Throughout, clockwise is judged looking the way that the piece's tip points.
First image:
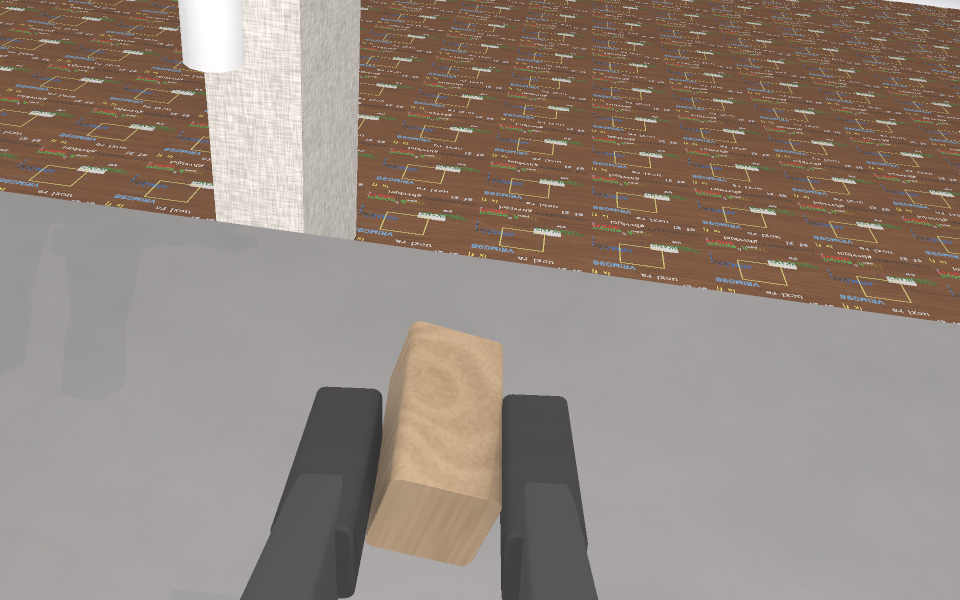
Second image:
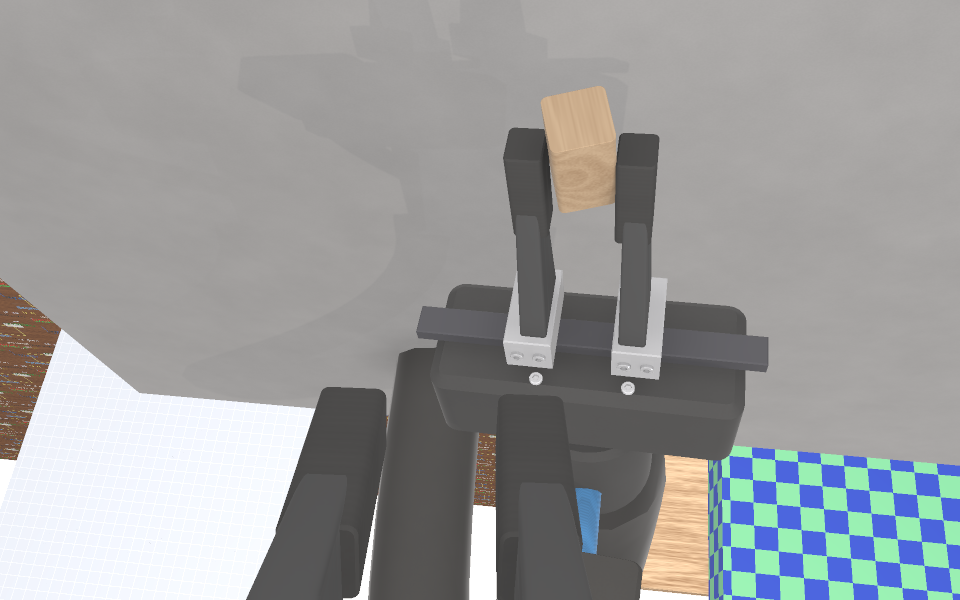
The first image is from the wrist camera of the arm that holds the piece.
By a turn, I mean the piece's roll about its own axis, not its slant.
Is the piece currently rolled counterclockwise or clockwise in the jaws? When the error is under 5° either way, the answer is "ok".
Clockwise

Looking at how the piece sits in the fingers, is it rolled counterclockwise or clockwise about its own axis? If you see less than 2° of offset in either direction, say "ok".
Clockwise
